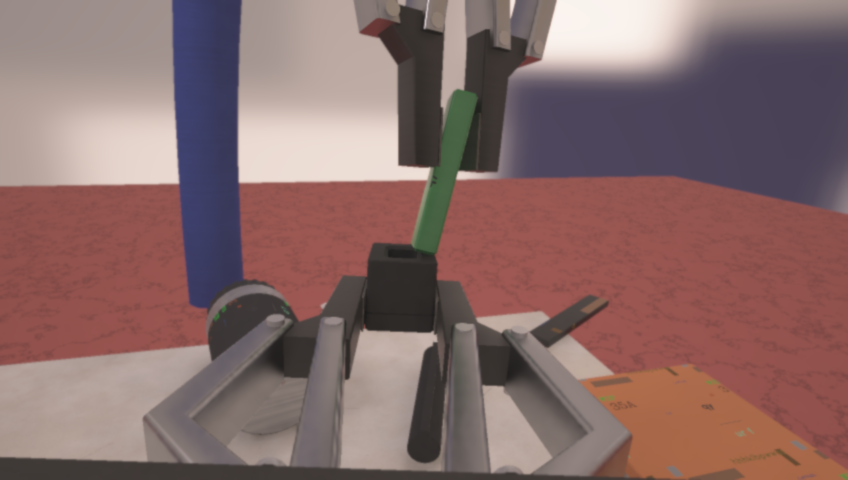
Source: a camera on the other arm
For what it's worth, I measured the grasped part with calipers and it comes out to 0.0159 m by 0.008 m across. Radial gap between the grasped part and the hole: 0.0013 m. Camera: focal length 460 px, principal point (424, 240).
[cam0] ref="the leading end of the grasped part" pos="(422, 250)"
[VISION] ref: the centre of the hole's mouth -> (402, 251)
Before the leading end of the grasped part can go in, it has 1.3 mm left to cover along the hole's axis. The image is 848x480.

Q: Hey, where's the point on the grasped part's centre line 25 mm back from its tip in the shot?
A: (440, 180)
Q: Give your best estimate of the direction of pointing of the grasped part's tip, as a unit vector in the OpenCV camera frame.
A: [-0.25, 0.97, 0.07]
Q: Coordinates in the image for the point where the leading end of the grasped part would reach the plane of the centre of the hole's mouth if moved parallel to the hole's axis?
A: (422, 254)
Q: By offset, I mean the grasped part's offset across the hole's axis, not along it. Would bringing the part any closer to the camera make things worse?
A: Yes
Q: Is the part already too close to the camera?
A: Yes
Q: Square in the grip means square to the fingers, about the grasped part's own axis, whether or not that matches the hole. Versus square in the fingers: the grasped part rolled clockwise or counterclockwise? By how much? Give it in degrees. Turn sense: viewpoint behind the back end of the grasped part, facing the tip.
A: 24° clockwise
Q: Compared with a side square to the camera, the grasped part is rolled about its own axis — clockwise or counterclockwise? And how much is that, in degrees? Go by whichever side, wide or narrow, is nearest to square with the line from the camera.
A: 7° counterclockwise
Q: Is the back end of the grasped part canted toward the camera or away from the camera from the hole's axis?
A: Away
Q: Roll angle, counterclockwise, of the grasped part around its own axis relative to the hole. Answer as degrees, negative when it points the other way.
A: 2
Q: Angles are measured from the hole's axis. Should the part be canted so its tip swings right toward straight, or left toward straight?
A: Right
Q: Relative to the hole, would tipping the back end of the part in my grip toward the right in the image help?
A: No
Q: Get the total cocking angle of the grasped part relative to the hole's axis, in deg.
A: 12
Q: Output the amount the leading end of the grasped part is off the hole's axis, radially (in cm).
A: 0.74
